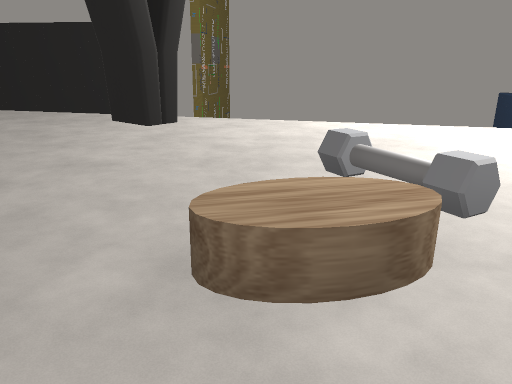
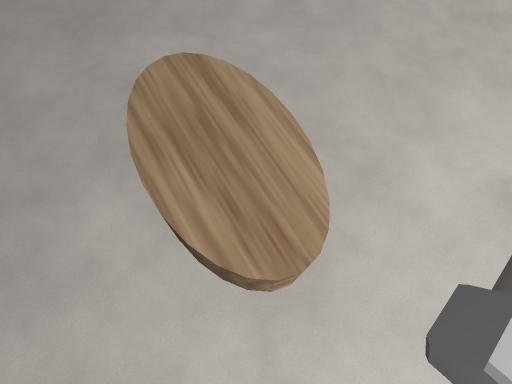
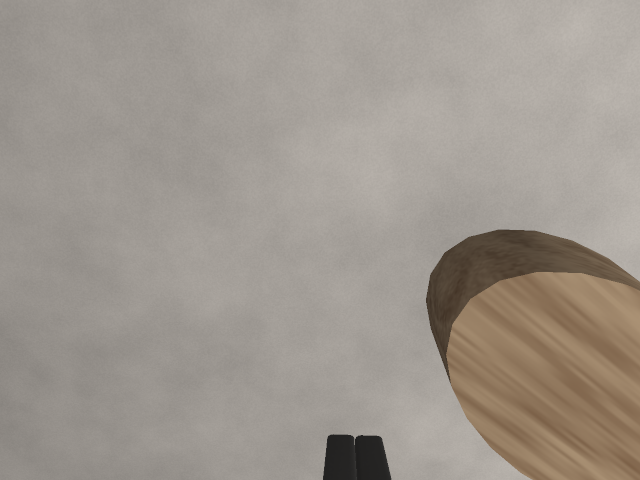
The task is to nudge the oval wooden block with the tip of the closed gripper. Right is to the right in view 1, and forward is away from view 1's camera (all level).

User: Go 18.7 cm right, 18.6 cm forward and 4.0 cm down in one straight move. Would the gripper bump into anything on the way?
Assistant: No.
